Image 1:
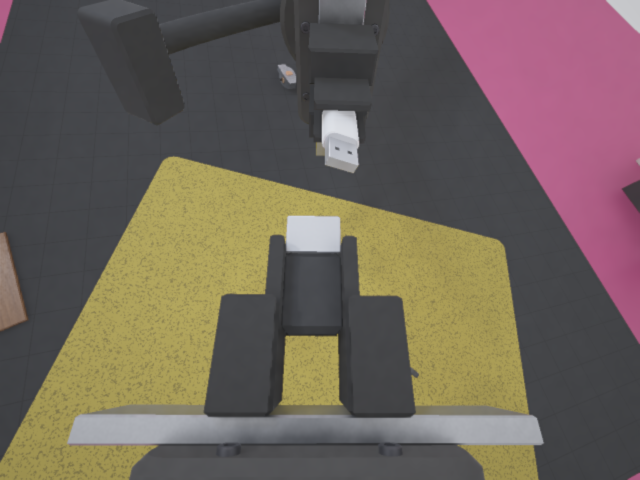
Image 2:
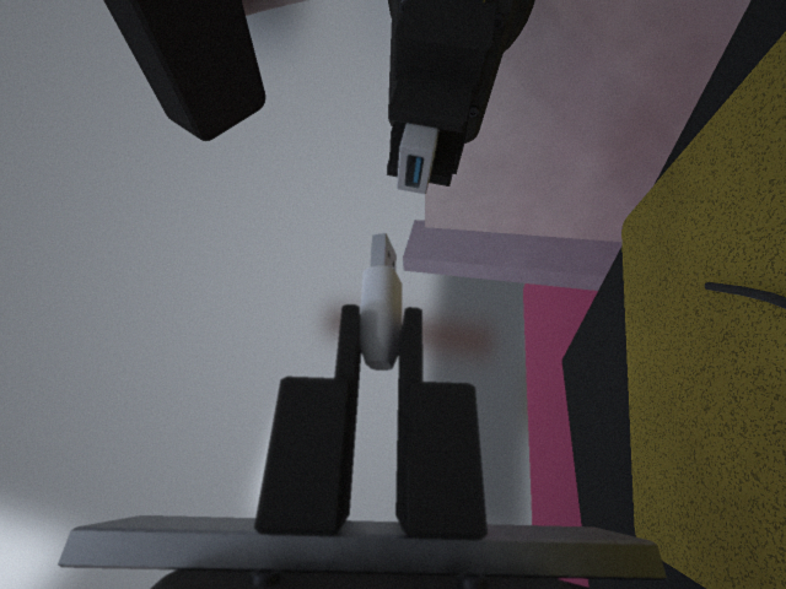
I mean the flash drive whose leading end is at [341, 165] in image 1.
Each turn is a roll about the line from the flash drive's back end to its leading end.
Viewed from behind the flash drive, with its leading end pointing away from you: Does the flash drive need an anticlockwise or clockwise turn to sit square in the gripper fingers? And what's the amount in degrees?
18 deg clockwise
